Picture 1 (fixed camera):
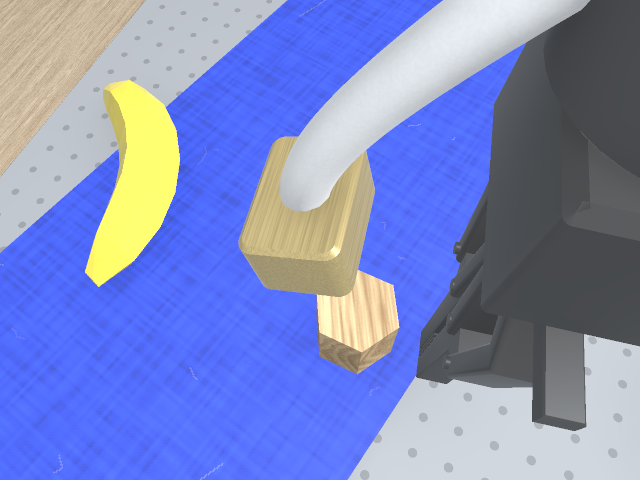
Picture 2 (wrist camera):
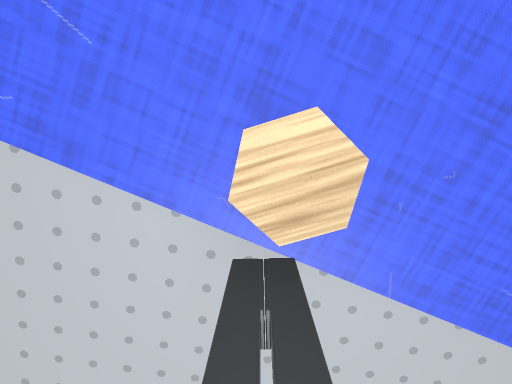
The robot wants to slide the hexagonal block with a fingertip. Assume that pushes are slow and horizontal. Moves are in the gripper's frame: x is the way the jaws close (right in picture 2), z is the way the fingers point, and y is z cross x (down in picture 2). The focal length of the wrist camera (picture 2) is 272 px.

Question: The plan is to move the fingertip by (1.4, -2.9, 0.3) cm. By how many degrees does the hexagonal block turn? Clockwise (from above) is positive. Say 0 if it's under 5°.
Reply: -14

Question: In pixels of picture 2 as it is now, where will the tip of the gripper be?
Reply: (304, 194)

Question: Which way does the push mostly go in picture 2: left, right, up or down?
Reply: up

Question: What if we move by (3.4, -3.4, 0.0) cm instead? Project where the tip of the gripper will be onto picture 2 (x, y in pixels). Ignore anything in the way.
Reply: (373, 177)
